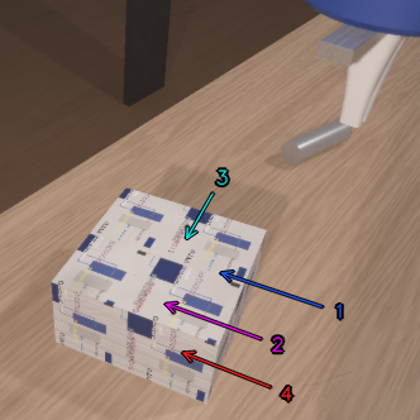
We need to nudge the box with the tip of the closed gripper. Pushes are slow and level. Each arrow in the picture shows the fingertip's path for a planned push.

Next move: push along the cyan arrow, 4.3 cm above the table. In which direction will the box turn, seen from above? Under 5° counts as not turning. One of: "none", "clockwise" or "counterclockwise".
none
